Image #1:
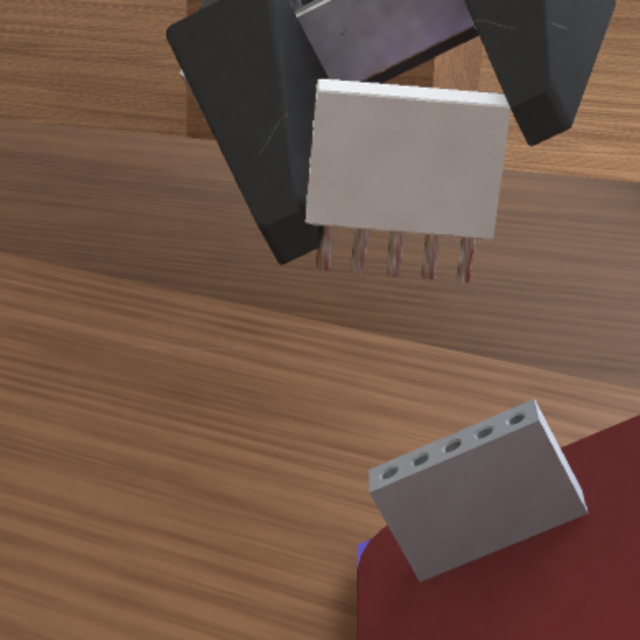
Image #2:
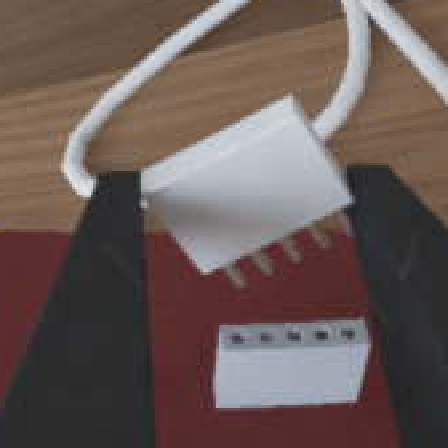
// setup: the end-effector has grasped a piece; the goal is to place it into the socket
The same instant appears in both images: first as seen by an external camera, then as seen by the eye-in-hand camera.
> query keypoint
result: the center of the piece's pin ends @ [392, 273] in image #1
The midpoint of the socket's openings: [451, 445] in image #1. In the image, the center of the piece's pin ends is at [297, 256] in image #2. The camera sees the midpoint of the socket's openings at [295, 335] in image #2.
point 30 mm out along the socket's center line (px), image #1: [358, 274]
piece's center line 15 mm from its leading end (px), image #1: [403, 175]
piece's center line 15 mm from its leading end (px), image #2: [254, 198]
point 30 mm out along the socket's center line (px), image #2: [314, 212]
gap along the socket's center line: 26 mm
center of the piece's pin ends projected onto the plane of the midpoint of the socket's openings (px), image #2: [281, 360]
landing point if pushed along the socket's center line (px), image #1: [469, 417]

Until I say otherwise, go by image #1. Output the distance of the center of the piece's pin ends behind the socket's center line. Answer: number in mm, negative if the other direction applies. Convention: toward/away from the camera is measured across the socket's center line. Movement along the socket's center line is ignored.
5

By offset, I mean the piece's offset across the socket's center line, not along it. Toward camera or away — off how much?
5 mm away from the camera.

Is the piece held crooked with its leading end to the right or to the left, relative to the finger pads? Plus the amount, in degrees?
32° left

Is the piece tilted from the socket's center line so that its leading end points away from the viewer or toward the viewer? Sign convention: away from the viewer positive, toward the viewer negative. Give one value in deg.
6

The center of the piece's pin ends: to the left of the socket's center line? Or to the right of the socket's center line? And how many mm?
4 mm right

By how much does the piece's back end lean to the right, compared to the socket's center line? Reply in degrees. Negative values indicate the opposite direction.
32

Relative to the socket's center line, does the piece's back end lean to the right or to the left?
right

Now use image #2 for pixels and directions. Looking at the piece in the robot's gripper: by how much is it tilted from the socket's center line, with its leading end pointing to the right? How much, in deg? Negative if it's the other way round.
31

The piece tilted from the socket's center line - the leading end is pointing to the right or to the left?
right
